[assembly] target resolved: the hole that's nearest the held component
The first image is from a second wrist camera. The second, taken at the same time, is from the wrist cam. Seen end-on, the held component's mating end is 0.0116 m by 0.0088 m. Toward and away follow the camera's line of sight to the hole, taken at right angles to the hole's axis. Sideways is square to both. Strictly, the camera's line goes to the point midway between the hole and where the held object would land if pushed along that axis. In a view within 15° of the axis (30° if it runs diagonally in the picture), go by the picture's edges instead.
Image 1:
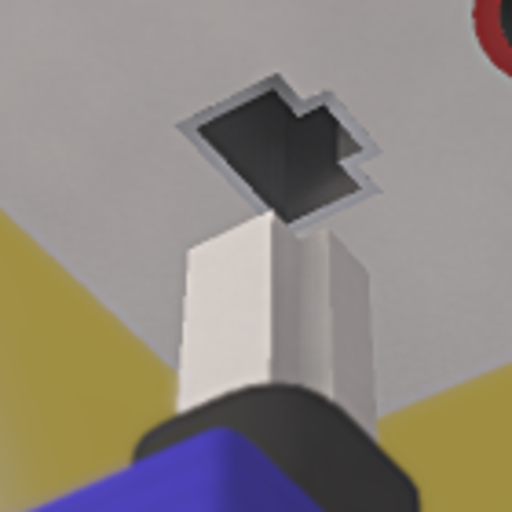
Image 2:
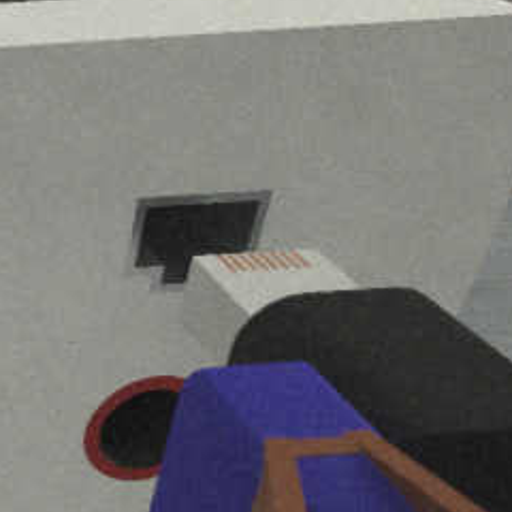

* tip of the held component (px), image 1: (279,278)
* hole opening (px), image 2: (195,234)
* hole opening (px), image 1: (279,158)
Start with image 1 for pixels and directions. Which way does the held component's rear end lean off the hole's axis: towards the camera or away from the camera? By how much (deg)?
0°
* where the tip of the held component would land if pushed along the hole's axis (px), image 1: (280,157)
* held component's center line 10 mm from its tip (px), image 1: (278,403)
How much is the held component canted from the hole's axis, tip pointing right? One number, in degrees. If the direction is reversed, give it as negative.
0
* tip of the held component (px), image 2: (243,282)
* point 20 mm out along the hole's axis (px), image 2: (283,322)
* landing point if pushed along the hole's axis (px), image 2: (196,235)
